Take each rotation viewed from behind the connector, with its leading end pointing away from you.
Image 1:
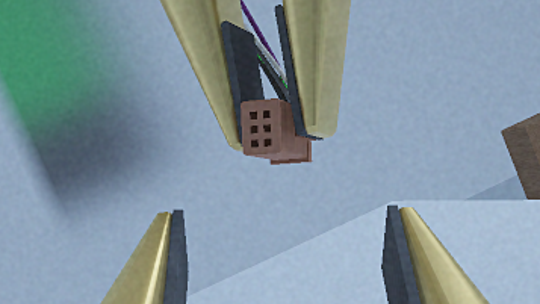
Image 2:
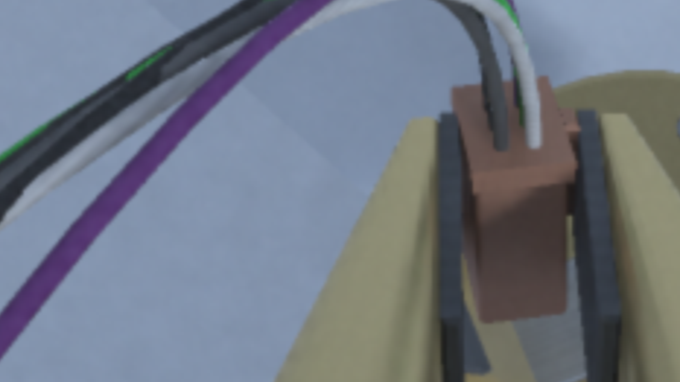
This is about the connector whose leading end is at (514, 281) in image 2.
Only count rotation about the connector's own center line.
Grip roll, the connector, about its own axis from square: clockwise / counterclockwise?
Counterclockwise
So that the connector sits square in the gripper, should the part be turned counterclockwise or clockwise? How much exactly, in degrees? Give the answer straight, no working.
Clockwise, 8 degrees
